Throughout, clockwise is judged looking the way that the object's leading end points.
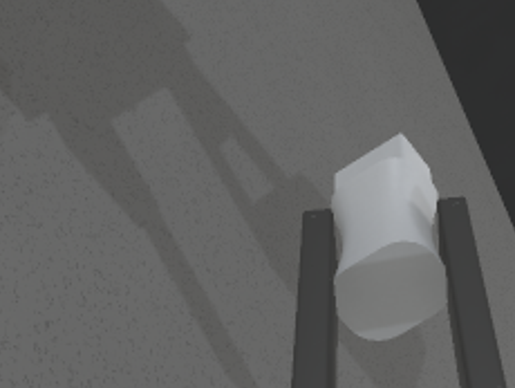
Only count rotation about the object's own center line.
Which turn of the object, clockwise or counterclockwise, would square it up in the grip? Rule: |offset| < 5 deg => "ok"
Clockwise
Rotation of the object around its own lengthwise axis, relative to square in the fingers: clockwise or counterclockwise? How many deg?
30 deg counterclockwise
